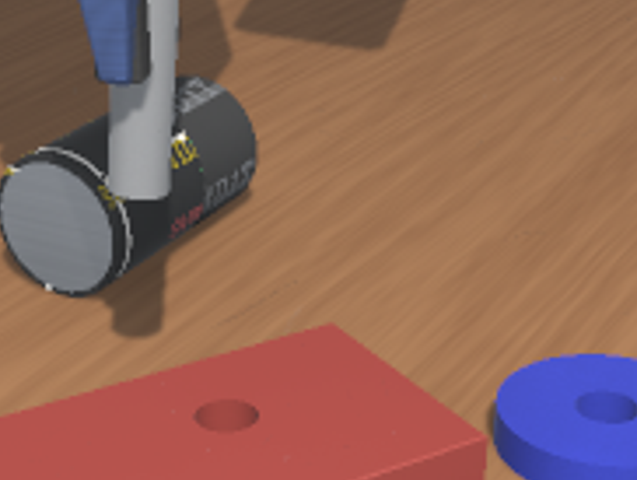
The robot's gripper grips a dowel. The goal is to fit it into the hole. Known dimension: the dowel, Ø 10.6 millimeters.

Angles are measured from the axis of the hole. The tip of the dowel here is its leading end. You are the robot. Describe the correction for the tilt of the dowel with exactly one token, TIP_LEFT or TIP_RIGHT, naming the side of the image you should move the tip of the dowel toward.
TIP_RIGHT
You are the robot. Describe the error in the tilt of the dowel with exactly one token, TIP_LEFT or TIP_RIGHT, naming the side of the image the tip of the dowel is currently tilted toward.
TIP_LEFT
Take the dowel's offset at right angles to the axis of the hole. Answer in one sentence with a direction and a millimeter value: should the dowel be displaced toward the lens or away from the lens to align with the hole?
It should be displaced 28.2 mm toward the lens.
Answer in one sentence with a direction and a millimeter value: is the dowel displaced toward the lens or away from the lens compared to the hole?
It is displaced 28.2 mm away from the lens.
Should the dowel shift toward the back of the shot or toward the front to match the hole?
Toward the front
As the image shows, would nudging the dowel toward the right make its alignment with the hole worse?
No
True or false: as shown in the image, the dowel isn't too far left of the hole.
False
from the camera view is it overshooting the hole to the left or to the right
to the left
